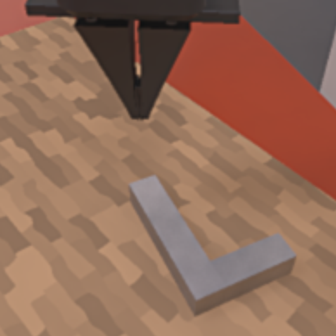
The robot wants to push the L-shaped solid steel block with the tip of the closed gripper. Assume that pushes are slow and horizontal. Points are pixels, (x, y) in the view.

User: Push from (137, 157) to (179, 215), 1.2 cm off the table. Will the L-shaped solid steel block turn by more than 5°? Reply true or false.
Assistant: false
